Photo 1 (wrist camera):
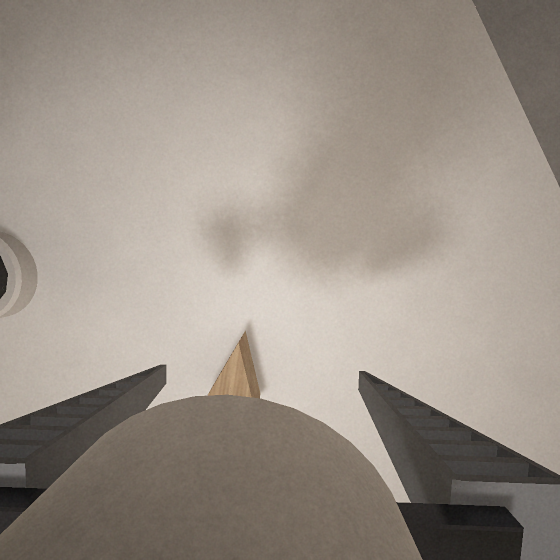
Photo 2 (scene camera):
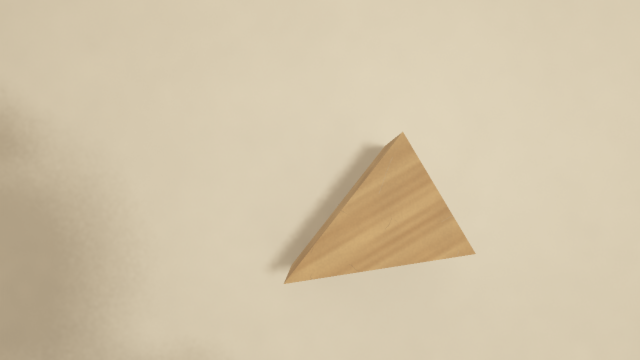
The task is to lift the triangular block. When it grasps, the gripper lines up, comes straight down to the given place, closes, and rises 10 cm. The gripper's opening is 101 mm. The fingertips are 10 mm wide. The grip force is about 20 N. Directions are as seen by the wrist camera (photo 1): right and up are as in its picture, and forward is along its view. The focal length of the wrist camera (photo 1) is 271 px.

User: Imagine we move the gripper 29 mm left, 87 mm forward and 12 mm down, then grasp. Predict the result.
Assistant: The fingers miss it, and close on air.
